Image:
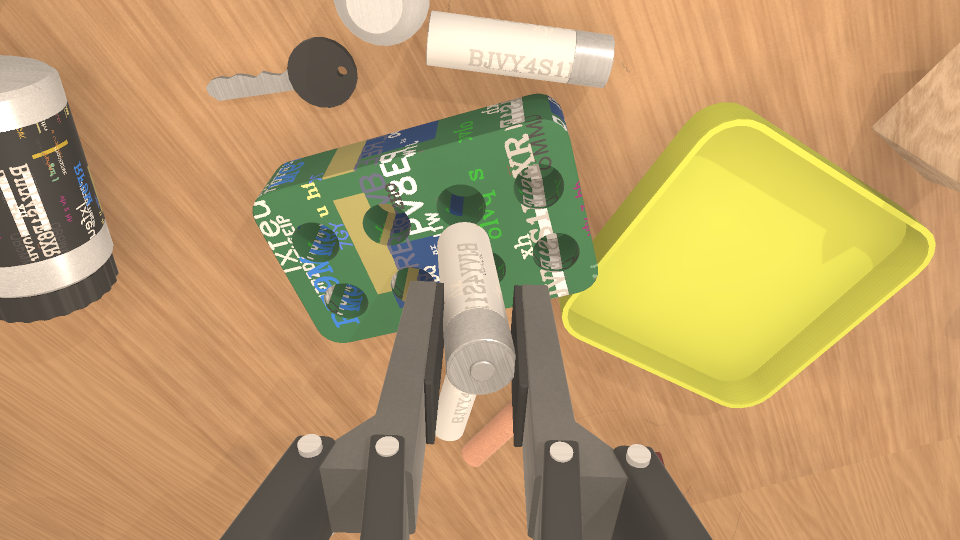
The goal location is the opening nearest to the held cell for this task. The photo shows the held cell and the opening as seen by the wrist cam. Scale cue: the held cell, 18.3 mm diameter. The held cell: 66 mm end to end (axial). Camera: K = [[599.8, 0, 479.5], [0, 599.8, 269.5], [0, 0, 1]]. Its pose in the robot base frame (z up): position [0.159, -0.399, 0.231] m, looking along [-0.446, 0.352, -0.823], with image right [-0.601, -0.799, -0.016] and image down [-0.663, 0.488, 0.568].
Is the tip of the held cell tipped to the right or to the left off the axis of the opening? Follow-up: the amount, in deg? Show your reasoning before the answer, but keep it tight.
Tip at (463, 245)
50 mm back along its center line: (476, 332)
If it were straight, that would be at (456, 341)
The difference has a component of 19.1 px to the right
At about 3.63 px/mm, that's 19.1 / 3.63 = 5.3 mm
Its tail end leans asin(5.3 / 50) = 6° that way, so its tip points to the left
=> Left, 6 deg
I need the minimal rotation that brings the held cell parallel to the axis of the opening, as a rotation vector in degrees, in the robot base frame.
[-7, 1, 0]
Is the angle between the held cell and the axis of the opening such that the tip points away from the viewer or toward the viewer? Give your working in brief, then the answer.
If it were straight, the held cell would be seen about 32° from end-on
It's seen about 29° from end-on
Its tail end leans 32 - 29 = 3° toward the viewer, so its tip points away from the viewer
=> Away
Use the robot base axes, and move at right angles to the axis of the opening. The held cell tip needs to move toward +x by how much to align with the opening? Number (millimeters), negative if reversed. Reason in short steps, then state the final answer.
Move to the right ≈ -2.0 mm, along [-0.67, -0.75, 0.00]
Move away from the viewer ≈ 0.0 mm, along [-0.75, 0.67, 0.00]
x: -2.0 × -0.67 + 0.0 × -0.75 = 1.3 mm
=> 1.3
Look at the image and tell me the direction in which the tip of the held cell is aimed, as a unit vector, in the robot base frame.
[0.02, 0.12, -0.99]
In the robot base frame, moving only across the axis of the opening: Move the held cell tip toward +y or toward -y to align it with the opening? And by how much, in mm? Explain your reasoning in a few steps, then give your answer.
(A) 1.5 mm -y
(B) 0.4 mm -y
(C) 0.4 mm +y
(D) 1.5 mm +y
Move to the right ≈ -2.0 mm, along [-0.67, -0.75, 0.00]
Move away from the viewer ≈ 0.0 mm, along [-0.75, 0.67, 0.00]
y: -2.0 × -0.75 + 0.0 × 0.67 = 1.5 mm
=> D
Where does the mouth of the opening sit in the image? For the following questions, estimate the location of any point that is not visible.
(461, 206)
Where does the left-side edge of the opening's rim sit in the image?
(436, 204)
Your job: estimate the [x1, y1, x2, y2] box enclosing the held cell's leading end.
[437, 221, 489, 267]
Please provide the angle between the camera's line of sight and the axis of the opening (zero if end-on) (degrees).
29 deg
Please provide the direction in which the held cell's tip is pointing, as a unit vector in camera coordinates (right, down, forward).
[-0.10, -0.52, 0.85]
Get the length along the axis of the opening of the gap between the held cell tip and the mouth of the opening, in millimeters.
27.5 mm
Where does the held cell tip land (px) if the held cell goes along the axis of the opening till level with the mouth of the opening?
(466, 207)
